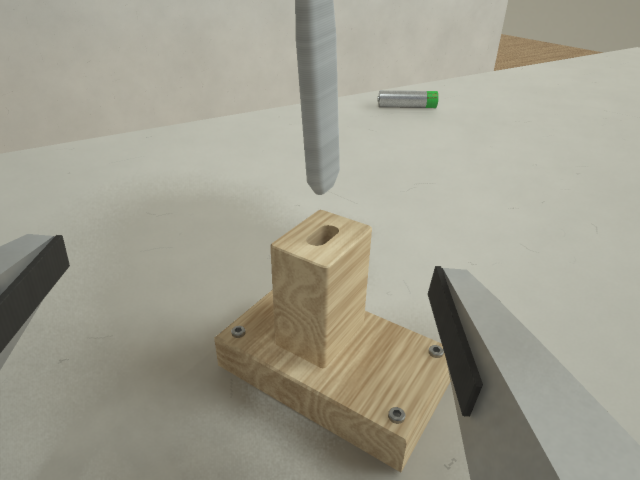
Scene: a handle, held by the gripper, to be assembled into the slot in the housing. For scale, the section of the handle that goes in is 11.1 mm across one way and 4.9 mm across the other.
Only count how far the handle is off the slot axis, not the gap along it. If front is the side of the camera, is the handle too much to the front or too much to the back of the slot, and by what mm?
Too much to the front, 1.7 mm.
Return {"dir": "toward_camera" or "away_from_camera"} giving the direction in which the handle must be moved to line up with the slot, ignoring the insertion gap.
{"dir": "away_from_camera"}
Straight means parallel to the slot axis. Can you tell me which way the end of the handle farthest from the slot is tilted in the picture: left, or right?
Left
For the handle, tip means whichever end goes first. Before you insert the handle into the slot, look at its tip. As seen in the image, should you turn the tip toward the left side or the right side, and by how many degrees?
The left side, 4 degrees
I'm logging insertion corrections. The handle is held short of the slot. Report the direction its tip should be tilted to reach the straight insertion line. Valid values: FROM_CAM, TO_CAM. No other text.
TO_CAM
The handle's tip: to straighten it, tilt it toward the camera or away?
Toward, by 6°.
